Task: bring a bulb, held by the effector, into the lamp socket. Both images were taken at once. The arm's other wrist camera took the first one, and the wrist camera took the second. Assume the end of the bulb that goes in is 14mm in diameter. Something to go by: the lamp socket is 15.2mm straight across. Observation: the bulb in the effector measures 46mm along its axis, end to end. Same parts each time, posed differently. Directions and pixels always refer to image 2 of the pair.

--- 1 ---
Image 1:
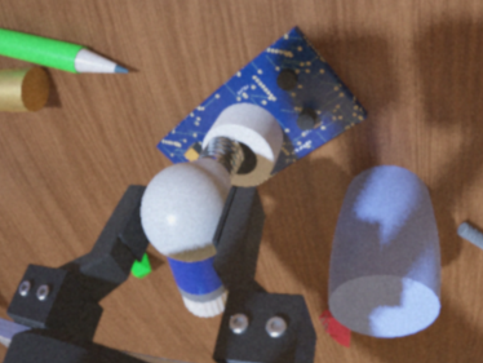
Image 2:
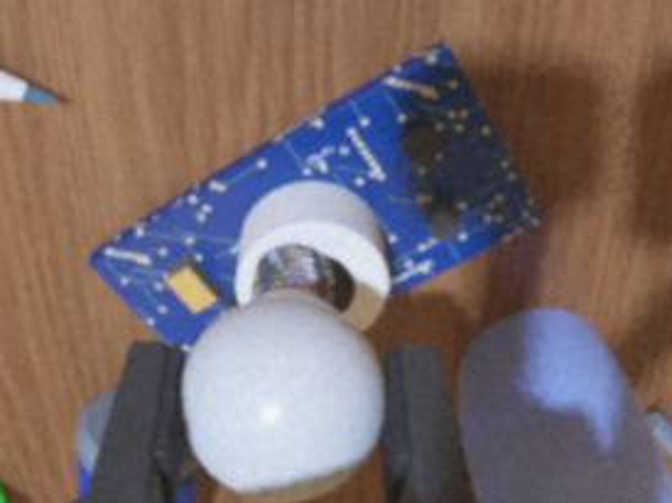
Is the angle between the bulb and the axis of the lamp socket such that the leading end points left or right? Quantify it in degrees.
right, 2 degrees
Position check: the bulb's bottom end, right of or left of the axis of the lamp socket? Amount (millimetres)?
left, 3.3 mm
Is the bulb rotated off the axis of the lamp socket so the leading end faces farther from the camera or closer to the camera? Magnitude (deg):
0 degrees
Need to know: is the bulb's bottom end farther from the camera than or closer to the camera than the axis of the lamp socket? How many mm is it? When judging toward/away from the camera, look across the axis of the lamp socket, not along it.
closer, 3.5 mm
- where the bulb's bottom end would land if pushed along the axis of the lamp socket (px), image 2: (293, 273)
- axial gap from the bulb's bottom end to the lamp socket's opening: 0.4 mm

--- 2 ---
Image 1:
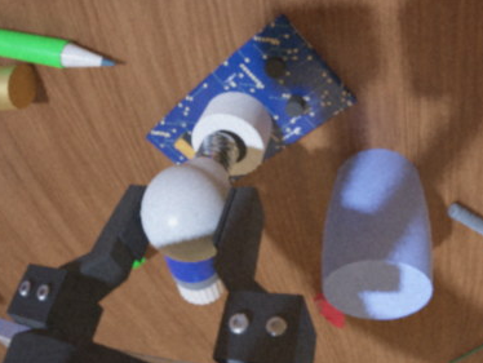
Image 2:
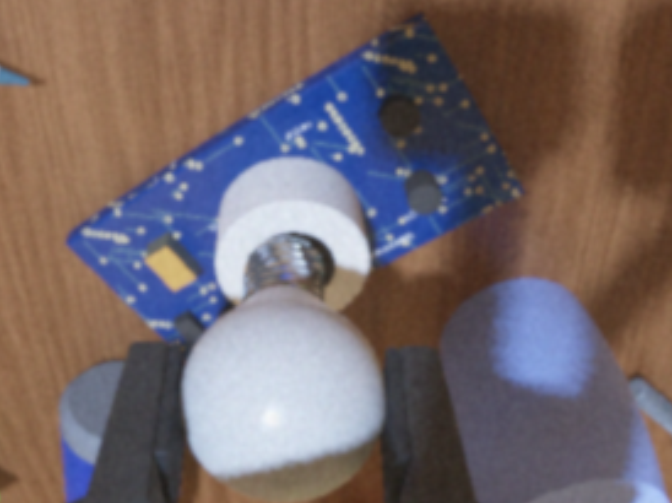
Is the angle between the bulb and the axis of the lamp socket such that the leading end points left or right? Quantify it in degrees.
right, 1 degree
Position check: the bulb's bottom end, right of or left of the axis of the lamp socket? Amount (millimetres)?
left, 1.6 mm
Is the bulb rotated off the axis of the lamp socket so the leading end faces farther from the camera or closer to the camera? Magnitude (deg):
farther, 1 degree
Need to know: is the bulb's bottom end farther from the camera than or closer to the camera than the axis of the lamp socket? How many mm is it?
closer, 1.2 mm
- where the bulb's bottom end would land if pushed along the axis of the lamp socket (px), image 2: (283, 261)
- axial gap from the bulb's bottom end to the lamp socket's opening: 1.8 mm
